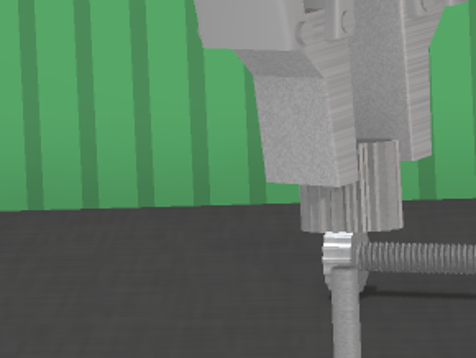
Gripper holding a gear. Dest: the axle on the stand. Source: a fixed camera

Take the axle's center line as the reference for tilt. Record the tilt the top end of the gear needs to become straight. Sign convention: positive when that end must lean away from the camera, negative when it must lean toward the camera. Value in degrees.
-5°
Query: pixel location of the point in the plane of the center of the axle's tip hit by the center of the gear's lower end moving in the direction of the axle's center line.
(354, 267)
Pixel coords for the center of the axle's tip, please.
(343, 267)
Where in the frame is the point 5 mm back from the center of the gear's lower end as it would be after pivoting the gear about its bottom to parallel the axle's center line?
(351, 204)
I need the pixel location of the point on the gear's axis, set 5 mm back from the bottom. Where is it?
(351, 204)
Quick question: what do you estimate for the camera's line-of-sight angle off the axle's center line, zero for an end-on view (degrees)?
79°
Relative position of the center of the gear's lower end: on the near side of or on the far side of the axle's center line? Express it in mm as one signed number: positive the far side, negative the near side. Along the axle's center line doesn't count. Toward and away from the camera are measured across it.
-1
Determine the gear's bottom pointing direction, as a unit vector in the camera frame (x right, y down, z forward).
[0.04, 1.00, -0.05]
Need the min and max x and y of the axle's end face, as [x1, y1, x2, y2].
[330, 264, 357, 269]
